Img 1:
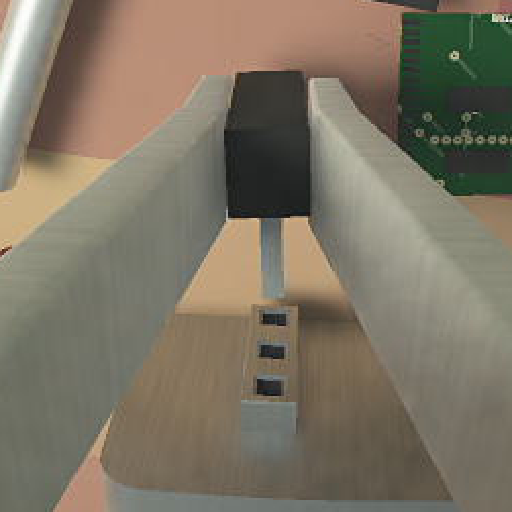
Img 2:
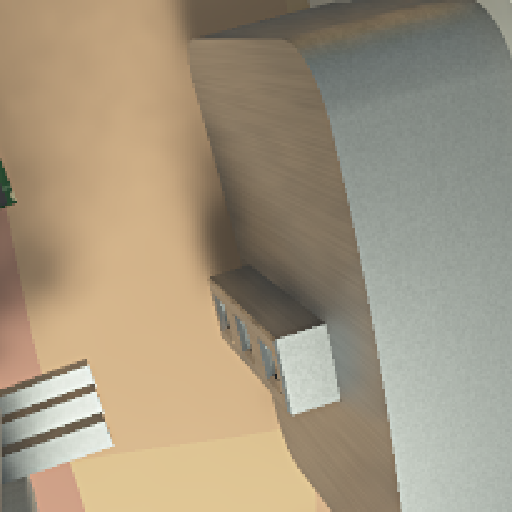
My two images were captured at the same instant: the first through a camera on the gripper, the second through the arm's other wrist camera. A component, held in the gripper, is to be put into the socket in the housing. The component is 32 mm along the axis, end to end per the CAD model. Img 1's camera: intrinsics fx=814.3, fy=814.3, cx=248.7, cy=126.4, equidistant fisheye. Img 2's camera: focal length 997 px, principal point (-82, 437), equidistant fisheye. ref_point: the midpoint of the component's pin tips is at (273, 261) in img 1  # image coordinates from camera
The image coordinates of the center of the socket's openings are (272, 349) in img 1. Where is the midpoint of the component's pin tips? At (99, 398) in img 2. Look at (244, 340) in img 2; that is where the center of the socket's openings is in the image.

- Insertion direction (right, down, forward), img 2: [0.94, -0.30, -0.15]

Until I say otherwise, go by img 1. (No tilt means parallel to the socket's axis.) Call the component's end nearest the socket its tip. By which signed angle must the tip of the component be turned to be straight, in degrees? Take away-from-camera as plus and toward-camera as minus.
+2°
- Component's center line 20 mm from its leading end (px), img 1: (270, 160)
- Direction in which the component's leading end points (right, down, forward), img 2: [0.92, -0.33, -0.20]
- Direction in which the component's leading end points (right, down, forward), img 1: [0.04, 0.95, 0.30]

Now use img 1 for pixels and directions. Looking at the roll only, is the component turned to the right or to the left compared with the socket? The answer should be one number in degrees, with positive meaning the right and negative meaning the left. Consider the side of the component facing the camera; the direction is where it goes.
2

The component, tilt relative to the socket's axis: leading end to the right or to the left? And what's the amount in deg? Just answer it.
3° right

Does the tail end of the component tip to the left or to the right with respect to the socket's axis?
Left
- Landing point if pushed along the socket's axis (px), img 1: (270, 361)
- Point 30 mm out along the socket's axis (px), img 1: (276, 218)

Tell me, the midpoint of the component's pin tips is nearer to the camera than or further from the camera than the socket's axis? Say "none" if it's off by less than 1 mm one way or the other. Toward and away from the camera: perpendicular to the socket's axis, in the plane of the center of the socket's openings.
Nearer
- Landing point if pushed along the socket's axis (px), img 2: (252, 349)
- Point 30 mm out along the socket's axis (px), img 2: (49, 401)
